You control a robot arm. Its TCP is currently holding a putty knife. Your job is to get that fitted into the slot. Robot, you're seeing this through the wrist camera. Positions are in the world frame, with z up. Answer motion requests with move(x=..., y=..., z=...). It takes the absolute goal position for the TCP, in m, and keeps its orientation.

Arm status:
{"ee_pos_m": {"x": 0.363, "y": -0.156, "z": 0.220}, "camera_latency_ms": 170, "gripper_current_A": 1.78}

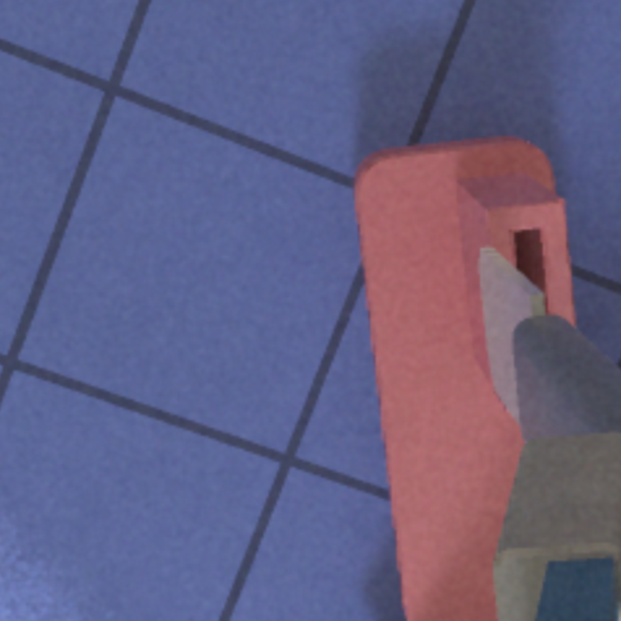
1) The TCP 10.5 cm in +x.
move(x=0.468, y=-0.156, z=0.220)
